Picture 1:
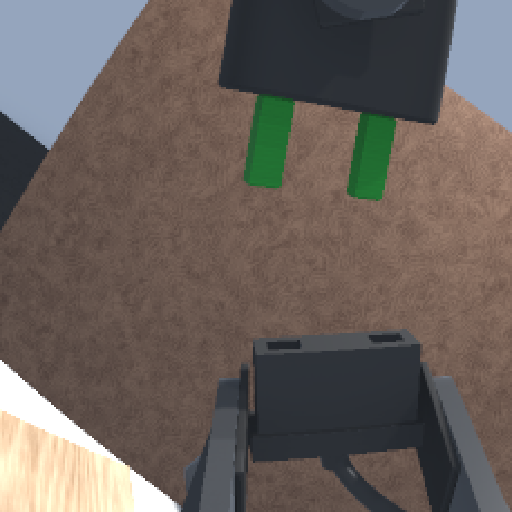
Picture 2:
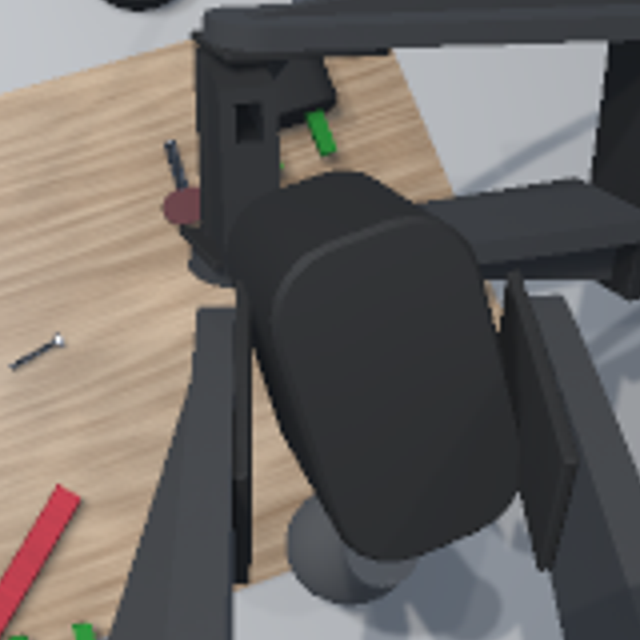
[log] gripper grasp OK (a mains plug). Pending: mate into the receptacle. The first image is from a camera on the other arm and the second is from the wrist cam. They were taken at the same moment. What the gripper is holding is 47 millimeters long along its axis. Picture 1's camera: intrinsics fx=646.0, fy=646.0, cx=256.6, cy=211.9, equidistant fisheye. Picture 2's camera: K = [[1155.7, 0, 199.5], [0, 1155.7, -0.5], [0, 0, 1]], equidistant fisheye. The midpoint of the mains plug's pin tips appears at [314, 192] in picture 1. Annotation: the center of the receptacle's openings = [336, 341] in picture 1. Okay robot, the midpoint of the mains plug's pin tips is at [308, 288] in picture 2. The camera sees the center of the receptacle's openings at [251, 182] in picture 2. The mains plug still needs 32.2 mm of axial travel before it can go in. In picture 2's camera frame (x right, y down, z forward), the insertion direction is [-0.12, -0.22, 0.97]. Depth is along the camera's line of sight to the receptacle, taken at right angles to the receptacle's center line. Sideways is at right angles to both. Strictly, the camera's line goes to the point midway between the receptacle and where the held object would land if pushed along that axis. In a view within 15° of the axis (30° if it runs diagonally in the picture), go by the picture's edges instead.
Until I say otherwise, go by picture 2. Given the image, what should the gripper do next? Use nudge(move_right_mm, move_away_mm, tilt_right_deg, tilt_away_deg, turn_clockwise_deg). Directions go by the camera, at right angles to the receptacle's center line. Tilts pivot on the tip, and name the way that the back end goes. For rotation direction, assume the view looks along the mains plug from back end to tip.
nudge(-1.3, -5.9, -6, 9, 14)

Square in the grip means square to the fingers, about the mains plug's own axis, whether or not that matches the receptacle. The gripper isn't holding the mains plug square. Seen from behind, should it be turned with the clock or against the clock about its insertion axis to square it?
It should be turned with the clock.

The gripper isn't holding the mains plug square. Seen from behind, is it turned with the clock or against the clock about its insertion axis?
It's turned against the clock.
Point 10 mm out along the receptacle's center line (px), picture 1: [336, 296]
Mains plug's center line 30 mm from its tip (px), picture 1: [340, 39]
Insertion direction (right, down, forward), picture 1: [0.02, 0.99, 0.15]
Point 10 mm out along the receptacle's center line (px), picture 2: [261, 204]
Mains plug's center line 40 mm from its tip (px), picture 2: [389, 380]
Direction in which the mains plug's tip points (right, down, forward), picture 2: [-0.15, -0.04, 0.99]
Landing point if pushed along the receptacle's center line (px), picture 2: [270, 206]
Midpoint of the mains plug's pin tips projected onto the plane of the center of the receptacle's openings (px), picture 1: [315, 348]
